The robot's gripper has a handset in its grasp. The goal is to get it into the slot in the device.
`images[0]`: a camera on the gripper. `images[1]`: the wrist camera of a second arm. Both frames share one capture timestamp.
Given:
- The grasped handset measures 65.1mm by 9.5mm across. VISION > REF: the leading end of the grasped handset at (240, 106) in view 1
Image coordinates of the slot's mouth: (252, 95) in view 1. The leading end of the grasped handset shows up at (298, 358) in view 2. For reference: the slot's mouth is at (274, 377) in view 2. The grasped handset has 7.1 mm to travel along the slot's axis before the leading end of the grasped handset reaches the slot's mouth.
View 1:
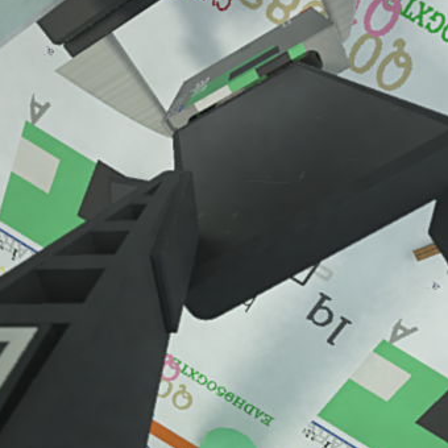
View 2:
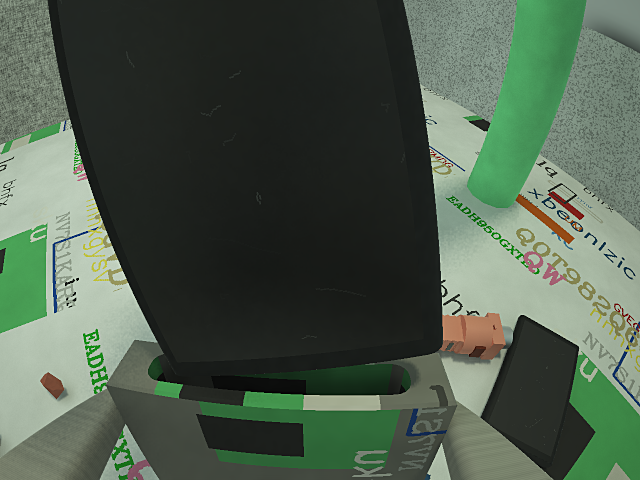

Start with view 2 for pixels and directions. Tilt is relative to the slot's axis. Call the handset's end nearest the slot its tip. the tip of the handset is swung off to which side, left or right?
right

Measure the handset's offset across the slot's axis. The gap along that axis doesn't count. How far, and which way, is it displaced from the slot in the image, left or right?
5.9 mm right

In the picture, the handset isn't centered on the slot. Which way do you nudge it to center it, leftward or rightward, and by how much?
Leftward, 5.9 mm

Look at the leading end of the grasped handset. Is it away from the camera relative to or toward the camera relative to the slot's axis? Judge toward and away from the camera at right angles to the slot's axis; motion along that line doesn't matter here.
Toward

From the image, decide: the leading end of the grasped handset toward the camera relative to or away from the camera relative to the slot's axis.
Toward

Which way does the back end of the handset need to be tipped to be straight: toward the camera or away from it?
The back end needs to be tipped toward the camera.

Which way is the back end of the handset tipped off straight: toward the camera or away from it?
The back end is tipped away from the camera.

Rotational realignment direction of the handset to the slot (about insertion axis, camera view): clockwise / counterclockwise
counterclockwise

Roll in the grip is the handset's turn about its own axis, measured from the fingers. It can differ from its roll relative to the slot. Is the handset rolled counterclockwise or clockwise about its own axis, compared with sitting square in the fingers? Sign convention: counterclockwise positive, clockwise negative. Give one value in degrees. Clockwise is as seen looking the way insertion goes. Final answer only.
25
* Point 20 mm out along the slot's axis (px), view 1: (252, 110)
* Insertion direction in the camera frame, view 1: [-0.03, -0.56, 0.83]
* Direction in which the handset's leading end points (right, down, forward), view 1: [-0.22, -0.46, 0.86]
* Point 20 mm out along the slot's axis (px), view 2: (268, 310)
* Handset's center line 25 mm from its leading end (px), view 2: (267, 262)
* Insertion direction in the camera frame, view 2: [-0.01, 0.92, 0.40]
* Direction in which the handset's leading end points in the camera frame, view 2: [0.20, 0.90, 0.38]
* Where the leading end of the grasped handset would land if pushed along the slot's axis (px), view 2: (298, 379)
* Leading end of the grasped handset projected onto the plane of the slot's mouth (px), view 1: (240, 101)
